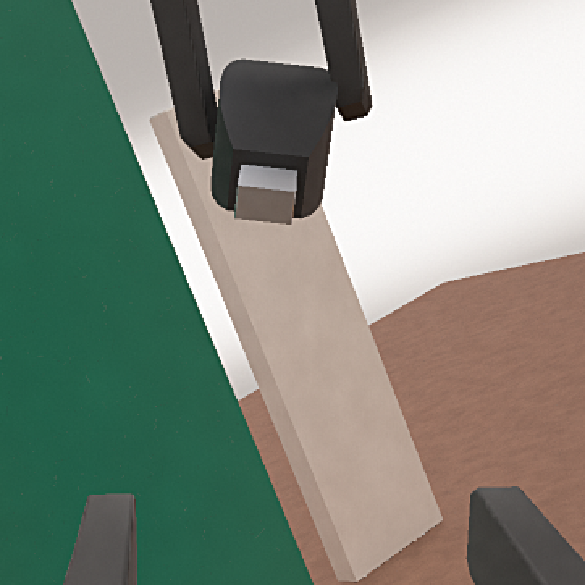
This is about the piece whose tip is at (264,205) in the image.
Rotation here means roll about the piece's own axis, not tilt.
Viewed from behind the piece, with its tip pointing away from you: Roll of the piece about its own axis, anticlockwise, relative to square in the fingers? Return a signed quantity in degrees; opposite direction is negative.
21.8
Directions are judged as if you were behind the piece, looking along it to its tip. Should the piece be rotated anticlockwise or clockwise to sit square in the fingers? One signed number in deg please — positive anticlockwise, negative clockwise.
-21.8
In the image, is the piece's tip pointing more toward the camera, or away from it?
Toward
